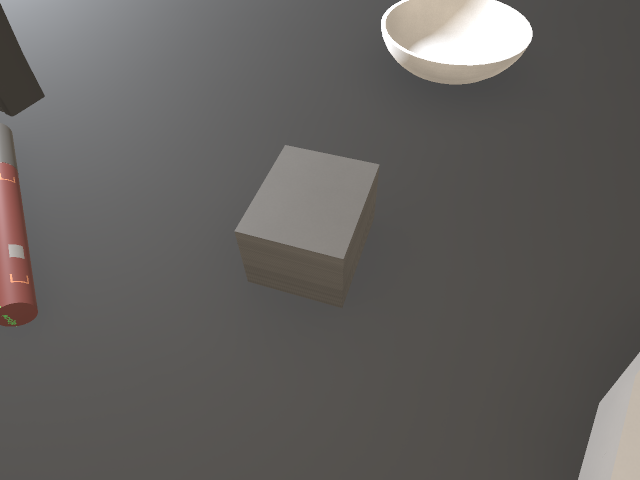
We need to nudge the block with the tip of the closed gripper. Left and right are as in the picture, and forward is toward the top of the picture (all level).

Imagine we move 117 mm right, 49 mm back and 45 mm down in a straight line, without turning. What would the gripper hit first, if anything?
The block
